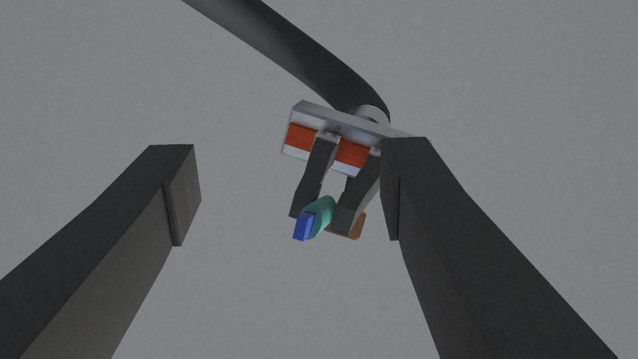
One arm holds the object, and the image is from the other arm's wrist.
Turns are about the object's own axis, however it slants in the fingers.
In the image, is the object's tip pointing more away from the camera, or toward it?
toward
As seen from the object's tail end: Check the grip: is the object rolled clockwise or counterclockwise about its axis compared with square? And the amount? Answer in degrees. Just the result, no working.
clockwise, 4.0°
